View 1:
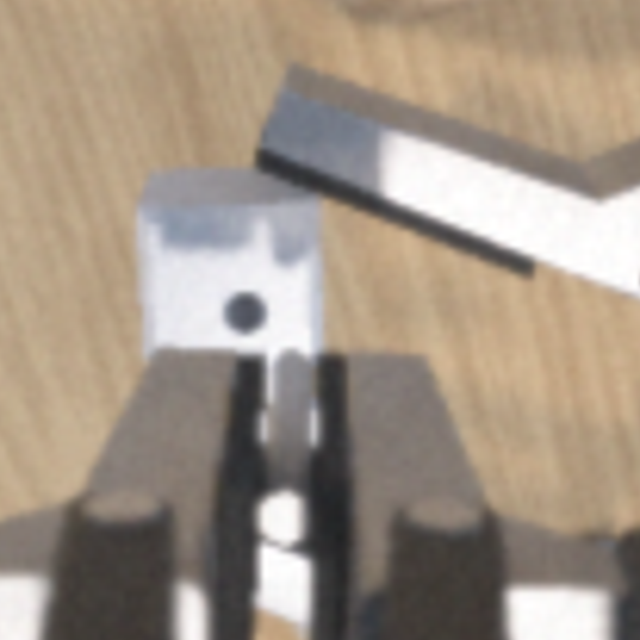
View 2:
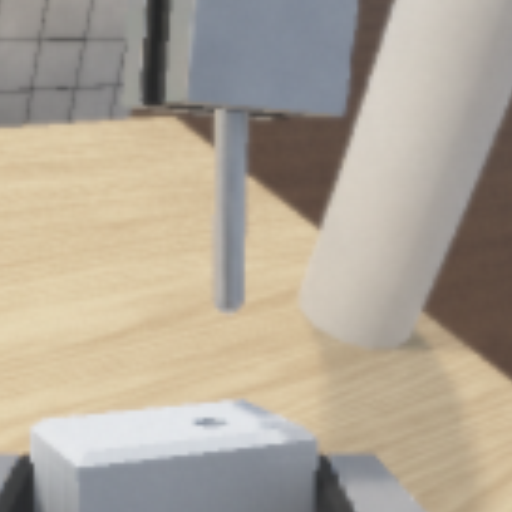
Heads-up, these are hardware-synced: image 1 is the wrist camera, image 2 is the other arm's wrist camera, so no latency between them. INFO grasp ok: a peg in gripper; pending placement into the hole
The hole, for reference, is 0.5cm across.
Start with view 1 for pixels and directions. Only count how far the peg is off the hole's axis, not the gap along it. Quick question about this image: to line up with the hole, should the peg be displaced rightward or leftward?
It should be displaced leftward.
